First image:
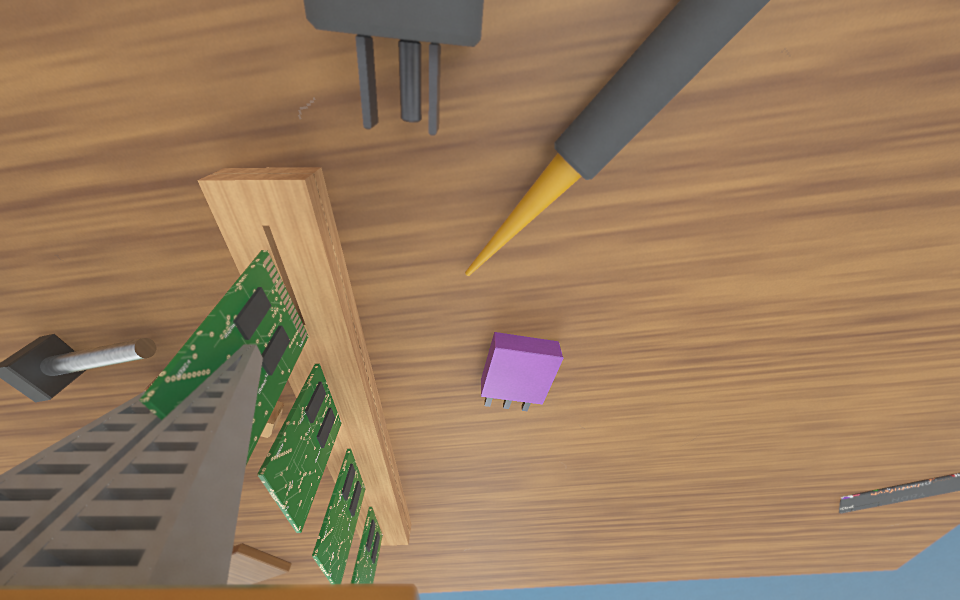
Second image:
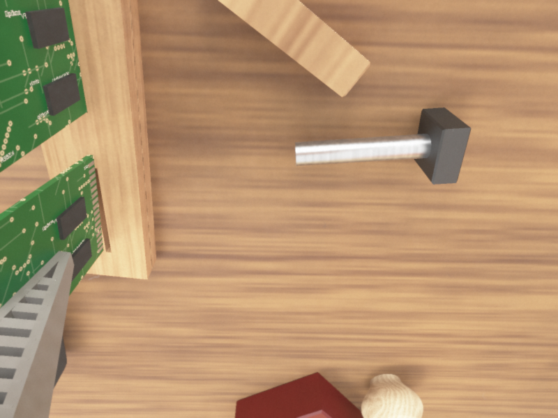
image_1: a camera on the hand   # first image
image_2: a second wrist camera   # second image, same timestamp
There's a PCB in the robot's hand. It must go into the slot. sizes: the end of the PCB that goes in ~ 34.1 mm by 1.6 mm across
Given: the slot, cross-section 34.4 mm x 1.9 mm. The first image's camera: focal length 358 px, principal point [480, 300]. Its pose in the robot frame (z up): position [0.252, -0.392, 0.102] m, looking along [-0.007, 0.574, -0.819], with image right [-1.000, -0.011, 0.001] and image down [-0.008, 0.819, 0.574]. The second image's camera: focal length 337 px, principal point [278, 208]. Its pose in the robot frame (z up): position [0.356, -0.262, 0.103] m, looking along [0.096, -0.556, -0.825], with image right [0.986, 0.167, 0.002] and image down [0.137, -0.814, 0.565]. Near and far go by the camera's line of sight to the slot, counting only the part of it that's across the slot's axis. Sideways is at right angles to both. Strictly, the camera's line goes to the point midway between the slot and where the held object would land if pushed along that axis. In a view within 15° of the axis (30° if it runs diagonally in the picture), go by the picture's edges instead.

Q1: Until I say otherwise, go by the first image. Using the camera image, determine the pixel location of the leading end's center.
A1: [288, 297]

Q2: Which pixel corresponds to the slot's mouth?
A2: [285, 279]

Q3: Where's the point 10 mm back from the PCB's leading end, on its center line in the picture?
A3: [273, 321]

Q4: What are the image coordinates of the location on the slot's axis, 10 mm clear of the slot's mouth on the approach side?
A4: [269, 299]

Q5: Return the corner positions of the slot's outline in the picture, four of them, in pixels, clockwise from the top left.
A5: [262, 225], [269, 225], [305, 325], [299, 325]

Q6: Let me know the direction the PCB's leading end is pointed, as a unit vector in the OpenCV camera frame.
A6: [0.01, -0.67, 0.75]

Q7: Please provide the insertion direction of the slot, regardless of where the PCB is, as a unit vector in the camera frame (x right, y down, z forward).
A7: [0.00, -0.57, 0.82]

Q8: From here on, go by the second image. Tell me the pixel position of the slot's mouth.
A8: [101, 213]

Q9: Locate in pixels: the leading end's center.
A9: [96, 205]

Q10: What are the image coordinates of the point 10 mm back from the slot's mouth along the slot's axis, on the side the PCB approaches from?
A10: [87, 232]

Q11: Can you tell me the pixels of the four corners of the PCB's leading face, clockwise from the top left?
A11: [88, 154], [93, 154], [104, 249], [99, 249]

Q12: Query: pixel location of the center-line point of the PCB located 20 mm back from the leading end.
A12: [62, 239]

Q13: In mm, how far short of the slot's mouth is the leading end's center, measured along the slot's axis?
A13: 2.1 mm

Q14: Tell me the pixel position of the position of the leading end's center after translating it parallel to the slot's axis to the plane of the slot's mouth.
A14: [99, 201]

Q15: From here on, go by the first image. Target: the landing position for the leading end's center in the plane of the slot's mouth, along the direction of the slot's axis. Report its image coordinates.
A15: [291, 293]

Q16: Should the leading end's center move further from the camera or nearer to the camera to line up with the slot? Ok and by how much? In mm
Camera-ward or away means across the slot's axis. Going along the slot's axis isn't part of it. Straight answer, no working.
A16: 3.3 mm nearer

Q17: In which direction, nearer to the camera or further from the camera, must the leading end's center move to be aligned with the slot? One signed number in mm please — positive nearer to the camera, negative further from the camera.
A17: 3.3

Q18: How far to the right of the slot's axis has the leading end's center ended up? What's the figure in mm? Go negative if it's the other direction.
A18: 3.4

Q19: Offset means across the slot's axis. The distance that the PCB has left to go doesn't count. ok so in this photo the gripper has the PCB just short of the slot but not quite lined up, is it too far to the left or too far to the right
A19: too far to the right

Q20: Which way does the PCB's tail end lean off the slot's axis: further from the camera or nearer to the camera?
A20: Further

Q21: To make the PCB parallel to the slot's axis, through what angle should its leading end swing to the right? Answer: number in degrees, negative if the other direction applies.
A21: 4

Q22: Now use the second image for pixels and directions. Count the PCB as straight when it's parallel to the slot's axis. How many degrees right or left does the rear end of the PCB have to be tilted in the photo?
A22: 3° right.

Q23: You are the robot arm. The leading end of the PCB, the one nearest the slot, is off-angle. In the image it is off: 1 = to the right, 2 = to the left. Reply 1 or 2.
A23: 1
